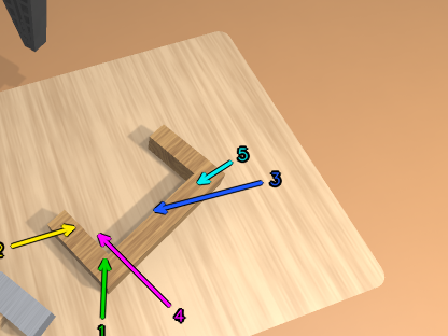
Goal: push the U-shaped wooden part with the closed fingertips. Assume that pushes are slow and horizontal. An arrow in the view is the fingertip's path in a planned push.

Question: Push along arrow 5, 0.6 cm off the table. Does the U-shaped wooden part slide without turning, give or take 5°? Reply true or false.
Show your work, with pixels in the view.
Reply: The push goes from [230, 162] to [199, 182].
In the view, it goes mostly left.
The center of mass is at [147, 212].
The push's line passes through the center of mass.
Pushing left, through the center of mass, slides it with almost no turn.
Answer: true
